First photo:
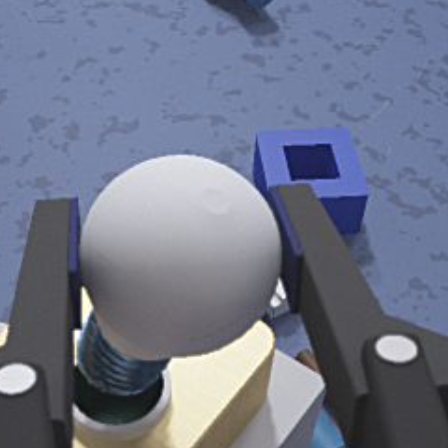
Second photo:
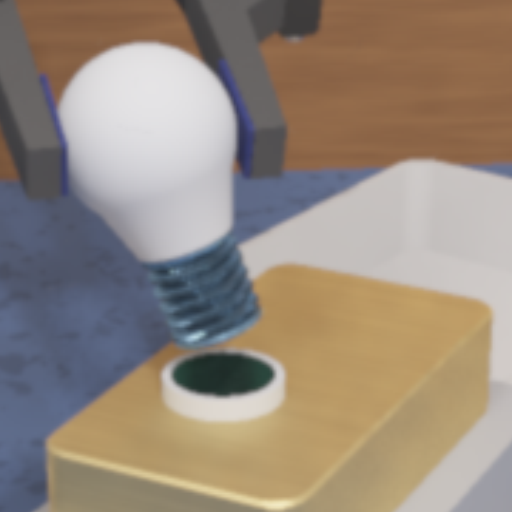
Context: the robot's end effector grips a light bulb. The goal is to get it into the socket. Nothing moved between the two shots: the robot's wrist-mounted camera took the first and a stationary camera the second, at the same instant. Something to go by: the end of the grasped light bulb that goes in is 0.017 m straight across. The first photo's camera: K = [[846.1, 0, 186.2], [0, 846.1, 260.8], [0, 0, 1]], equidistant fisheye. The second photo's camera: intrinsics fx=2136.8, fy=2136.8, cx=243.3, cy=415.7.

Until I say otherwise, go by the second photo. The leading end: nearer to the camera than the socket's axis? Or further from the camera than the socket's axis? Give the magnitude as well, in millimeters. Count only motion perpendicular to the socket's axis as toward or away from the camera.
Nearer, 1 mm
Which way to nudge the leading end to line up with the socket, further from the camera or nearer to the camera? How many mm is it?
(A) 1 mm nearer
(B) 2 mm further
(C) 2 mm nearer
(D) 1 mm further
D
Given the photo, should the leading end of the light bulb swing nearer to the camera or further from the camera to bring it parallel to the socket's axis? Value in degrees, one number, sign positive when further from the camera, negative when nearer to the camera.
5
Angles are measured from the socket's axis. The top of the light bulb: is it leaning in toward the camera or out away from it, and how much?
Out away from the camera, 5 degrees
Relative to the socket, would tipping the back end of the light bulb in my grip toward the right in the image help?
Yes
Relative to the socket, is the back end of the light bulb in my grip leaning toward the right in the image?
No
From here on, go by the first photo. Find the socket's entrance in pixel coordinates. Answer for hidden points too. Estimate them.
(116, 383)
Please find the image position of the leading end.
(118, 355)
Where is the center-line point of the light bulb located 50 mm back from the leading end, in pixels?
(213, 204)
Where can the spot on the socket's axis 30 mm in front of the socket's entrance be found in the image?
(106, 287)
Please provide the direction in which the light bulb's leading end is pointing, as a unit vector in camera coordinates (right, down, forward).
[-0.32, 0.50, 0.80]
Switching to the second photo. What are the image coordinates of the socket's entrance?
(223, 374)
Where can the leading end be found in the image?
(218, 328)
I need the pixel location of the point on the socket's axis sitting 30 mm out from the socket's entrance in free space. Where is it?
(222, 212)
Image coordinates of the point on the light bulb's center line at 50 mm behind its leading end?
(115, 56)
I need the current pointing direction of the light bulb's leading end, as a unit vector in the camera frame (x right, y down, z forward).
[0.33, 0.87, 0.36]
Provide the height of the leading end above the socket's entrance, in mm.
9 mm
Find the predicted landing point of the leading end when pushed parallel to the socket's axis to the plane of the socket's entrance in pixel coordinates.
(219, 376)
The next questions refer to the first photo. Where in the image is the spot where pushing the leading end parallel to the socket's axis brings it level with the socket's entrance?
(120, 380)
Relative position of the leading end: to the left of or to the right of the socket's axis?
Right
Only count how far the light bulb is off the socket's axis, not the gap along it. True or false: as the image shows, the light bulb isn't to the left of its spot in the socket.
True
